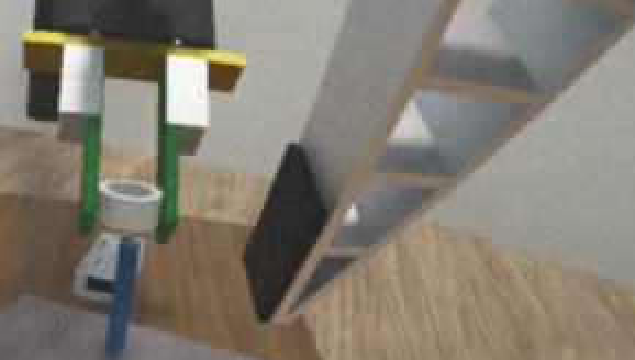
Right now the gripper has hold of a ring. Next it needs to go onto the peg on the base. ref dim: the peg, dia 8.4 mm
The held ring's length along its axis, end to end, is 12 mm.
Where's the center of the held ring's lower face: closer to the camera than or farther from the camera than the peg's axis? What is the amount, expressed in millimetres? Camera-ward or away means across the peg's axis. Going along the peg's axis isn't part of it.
Unclear from this view: somewhere between 5.0 mm closer and 5.0 mm farther. I'd look again from closer, or from another side.
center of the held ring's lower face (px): (126, 219)
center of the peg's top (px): (130, 243)
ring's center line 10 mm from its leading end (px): (129, 195)
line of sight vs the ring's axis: 70°
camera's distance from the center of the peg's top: 27.7 cm

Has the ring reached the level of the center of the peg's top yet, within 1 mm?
no
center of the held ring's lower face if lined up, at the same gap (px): (133, 223)
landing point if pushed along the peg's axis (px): (123, 240)
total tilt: 0°
